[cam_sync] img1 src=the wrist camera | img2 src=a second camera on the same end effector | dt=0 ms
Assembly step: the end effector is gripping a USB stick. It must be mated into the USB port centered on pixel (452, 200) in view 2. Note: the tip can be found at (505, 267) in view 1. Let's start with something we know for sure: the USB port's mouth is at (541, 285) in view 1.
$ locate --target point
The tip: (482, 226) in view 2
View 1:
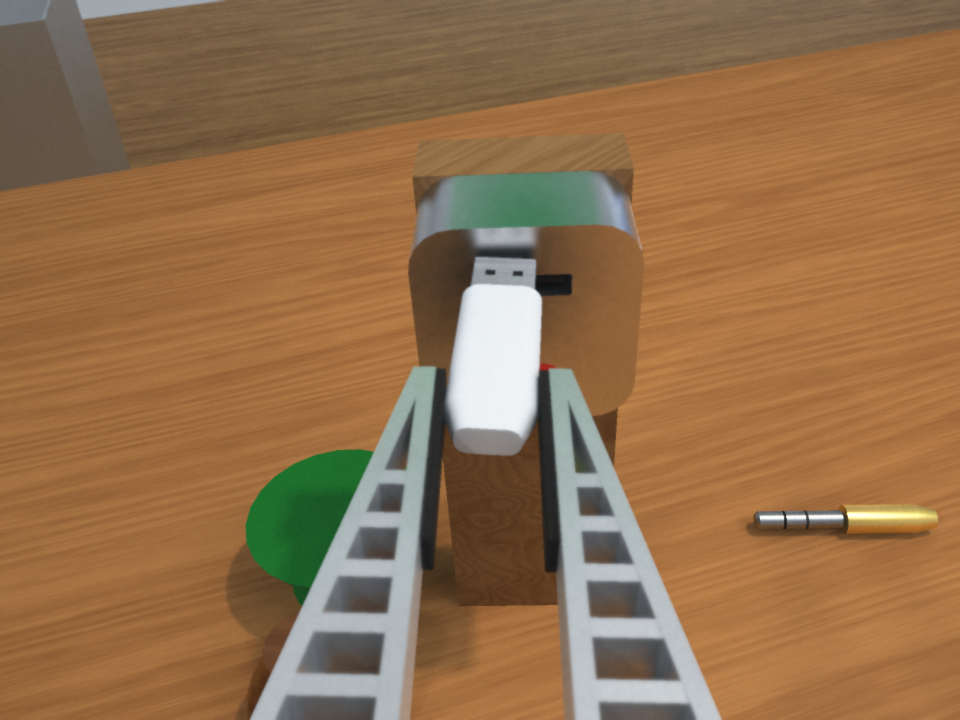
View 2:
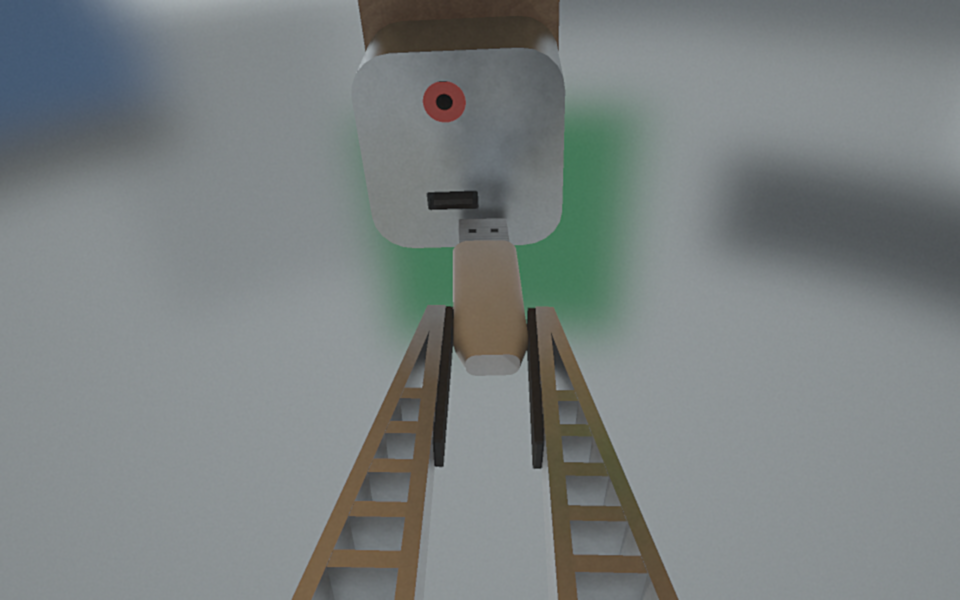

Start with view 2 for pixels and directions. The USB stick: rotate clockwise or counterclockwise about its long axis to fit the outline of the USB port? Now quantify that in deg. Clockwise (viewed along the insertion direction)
3° counterclockwise
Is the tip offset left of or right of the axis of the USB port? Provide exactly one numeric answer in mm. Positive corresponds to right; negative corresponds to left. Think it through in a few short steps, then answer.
Tip at (482, 226), USB port at (452, 200)
Gap along the axis ≈ 2.4 mm
Pushed straight in, it lands at (482, 221)
Its miss has a component of 31.2 px right
Scale that way ≈ 4.01 px/mm
Offset = 31.2 / 4.01 = 7.8 mm
Answer: +7.8
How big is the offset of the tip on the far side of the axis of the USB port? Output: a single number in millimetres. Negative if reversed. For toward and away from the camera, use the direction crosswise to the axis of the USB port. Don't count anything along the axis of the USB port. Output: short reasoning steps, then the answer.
View 2: tip at (482, 226), USB port at (452, 200)
View 1: tip at (505, 267), USB port at (541, 285)
Let g be the gap along the axis, d the offset away from view 2's camera, and s the offset to the right in view 2
s ≈ 7.8 mm
In view 2 it looks 5.5 mm out along the axis: 0.5 g + 0.86 d - 0.04 s = 5.5
In view 1 it looks -4.1 mm out along the axis: 0.55 g - 0.82 d - 0.14 s = -4.1
Solving: g = 2.5 mm, d = 5.3 mm
Answer: +5.3
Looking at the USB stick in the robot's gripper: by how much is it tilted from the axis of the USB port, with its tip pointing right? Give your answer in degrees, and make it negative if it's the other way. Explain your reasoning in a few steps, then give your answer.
Tip at (482, 226)
30 mm back along its center line: (487, 300)
If it were straight, that would be at (479, 300)
The difference has a component of 8.1 px right
At about 4.66 px/mm, that's 8.1 / 4.66 = 1.7 mm
Its rear end leans asin(1.7 / 30) = 3° that way, so its tip points left
Answer: -3
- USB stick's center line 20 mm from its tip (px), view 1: (499, 326)
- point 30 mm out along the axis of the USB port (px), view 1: (547, 378)
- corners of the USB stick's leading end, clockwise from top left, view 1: (475, 256), (536, 258), (535, 278), (475, 275)
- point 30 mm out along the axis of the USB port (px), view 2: (445, 271)
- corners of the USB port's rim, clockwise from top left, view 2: (426, 192), (477, 190), (478, 208), (428, 210)
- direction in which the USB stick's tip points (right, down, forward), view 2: [-0.04, -0.62, 0.78]
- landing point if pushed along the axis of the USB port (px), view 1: (505, 260)
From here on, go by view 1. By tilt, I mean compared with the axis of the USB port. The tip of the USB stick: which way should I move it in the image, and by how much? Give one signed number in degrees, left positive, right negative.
3°
